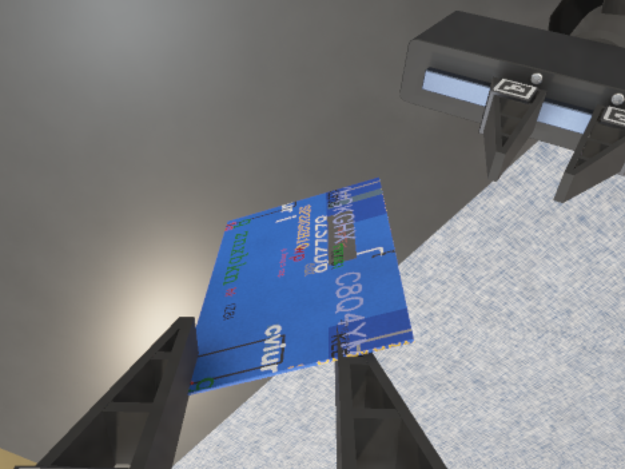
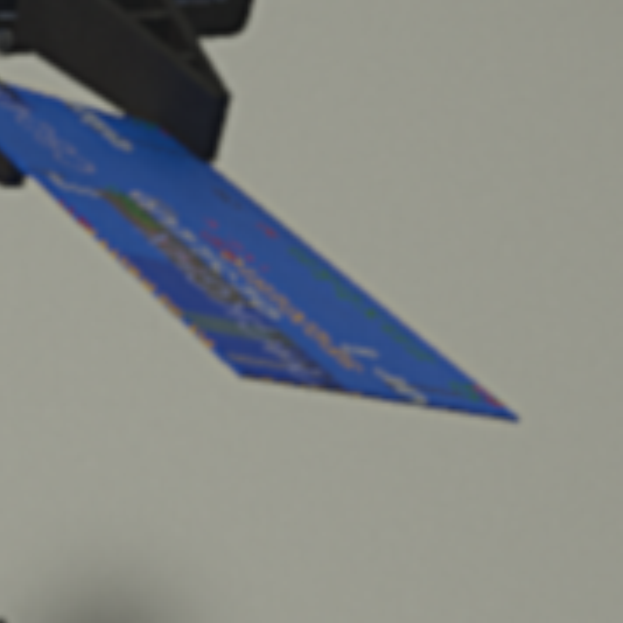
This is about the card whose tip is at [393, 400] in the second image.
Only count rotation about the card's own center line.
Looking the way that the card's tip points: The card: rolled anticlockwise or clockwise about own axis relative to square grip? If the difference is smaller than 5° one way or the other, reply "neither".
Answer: Anticlockwise
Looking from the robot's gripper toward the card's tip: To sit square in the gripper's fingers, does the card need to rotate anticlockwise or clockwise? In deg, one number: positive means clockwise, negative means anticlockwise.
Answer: 19
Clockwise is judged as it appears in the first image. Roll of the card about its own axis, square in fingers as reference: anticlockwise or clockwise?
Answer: Anticlockwise
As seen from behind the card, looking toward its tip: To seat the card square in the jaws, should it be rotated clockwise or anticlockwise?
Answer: Clockwise
